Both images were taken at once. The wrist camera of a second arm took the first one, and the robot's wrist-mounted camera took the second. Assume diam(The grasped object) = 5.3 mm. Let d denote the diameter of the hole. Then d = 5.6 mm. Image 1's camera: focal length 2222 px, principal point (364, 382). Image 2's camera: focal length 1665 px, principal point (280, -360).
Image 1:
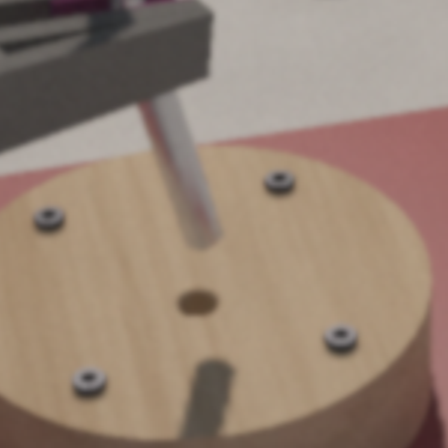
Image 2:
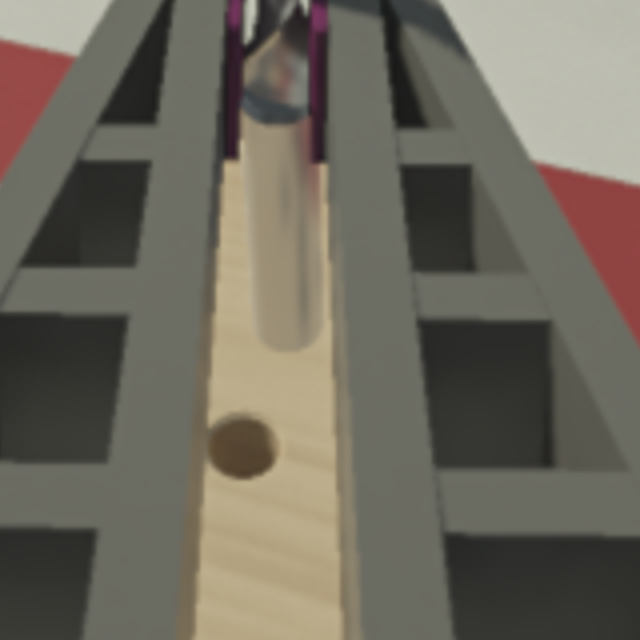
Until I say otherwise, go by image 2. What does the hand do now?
Swing the grasped object's upper end 11.6° away from the viewer, pivoting on its bottom. Shift the grasped object 3.4 mm to the left. Then slide it straight in.
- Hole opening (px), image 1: (197, 302)
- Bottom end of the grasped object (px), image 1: (204, 239)
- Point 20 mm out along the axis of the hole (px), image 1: (187, 178)
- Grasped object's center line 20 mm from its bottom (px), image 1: (163, 118)
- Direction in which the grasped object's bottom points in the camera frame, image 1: [0.20, 0.69, 0.69]
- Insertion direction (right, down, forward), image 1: [0.02, 0.77, 0.64]
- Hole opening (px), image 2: (244, 445)
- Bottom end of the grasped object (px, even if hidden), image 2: (288, 323)
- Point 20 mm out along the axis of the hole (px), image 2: (240, 245)
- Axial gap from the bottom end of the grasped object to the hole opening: 12.4 mm
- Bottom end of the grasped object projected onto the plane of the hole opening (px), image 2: (288, 444)
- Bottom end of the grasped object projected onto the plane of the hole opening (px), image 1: (211, 315)
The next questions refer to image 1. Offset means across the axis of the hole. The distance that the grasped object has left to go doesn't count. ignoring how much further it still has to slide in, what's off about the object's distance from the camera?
it's too close
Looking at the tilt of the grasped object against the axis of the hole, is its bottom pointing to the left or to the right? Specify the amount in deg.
Right, 10.9°
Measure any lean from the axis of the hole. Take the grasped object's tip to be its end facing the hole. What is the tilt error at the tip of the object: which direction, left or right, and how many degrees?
Right, 10.9°
